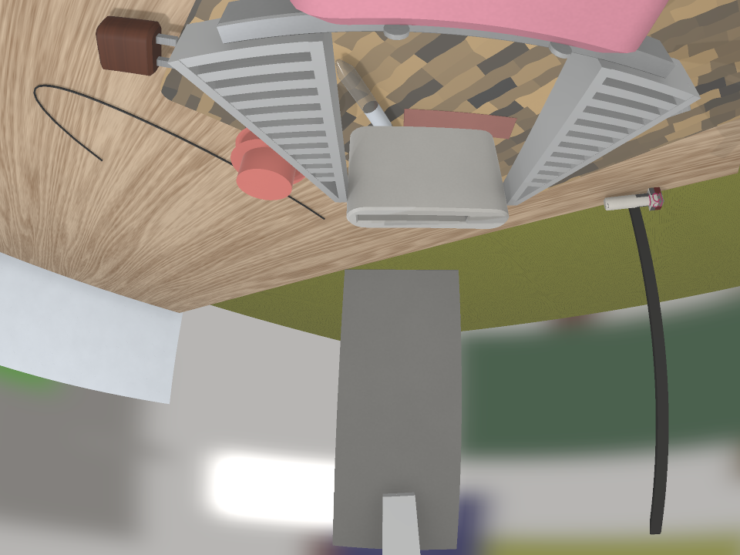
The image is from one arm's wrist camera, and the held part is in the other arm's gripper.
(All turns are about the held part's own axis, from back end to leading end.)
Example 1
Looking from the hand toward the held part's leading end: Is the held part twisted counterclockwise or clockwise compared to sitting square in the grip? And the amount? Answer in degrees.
3° counterclockwise
